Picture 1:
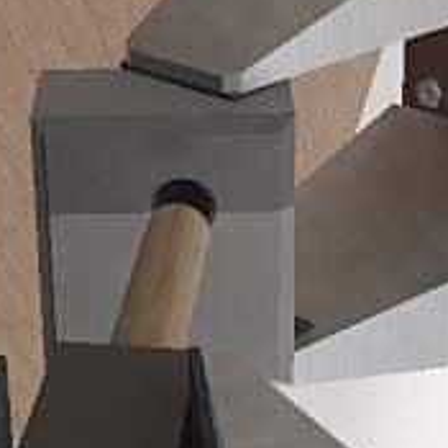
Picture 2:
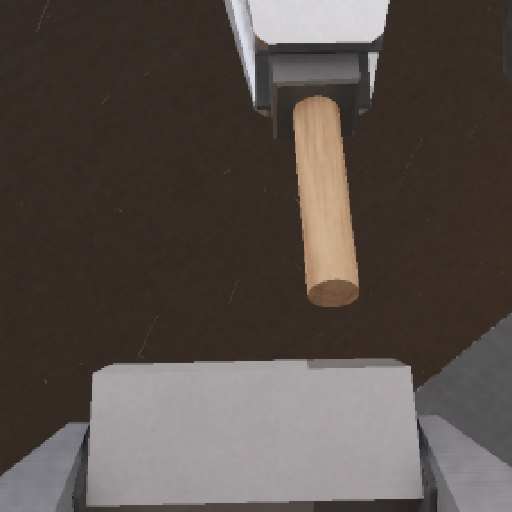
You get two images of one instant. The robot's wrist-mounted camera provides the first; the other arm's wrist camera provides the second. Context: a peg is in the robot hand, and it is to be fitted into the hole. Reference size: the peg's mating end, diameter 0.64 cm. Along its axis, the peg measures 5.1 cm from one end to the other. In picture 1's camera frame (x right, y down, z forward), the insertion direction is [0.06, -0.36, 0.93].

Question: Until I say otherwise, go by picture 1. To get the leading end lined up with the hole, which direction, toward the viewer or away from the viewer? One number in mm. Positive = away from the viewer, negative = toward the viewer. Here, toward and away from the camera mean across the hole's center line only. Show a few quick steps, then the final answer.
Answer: Picture 1: leading end at (178, 232), hole at (181, 208)
Picture 2: leading end at (333, 293), hole at (307, 393)
Let g be the gap along the axis, d the offset away from picture 1's camera, and s the offset to the right in picture 1
s ≈ -0.3 mm
In picture 1 it looks 2.4 mm out along the axis: 0.44 g + 0.9 d = 2.4
In picture 2 it looks 12.1 mm out along the axis: 0.94 g + 0.01 d + 0.34 s = 12.1
Solving: g = 13.0 mm, d = -3.7 mm
Final answer: 3.7
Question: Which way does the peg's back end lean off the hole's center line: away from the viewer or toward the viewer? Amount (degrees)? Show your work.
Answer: If it were straight, the peg would be seen about 27° from end-on
It's seen about 29° from end-on
Its back end leans 29 - 27 = 2° away from the viewer, so its leading end points toward the viewer
Final answer: away, 2 degrees
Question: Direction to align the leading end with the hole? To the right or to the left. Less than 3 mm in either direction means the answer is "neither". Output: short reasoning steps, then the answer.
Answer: Leading end at (178, 232), hole at (181, 208)
Gap along the axis ≈ 13.0 mm
Pushed straight in, it lands at (178, 177)
Its miss has a component of 2.6 px to the left
Scale that way ≈ 9.09 px/mm
Offset = 2.6 / 9.09 = 0.3 mm
Final answer: neither
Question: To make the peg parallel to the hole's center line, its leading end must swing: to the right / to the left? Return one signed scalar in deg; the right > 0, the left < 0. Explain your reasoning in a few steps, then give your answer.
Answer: Leading end at (178, 232)
30 mm back along its center line: (131, 402)
If it were straight, that would be at (176, 397)
The difference has a component of 45.4 px to the left
At about 11.92 px/mm, that's 45.4 / 11.92 = 3.8 mm
Its back end leans asin(3.8 / 30) = 7° that way, so its leading end points to the right
Final answer: -7
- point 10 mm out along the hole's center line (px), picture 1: (180, 251)
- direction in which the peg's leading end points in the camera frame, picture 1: [0.18, -0.37, 0.91]
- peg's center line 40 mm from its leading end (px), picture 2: (310, 61)
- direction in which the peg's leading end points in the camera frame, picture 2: [0.03, 0.82, -0.57]
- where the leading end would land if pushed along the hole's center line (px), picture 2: (339, 393)
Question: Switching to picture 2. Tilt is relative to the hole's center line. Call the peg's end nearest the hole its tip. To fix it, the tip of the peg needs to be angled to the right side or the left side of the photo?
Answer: It needs to be angled to the left side.
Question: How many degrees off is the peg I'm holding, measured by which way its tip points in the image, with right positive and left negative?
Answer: 2°
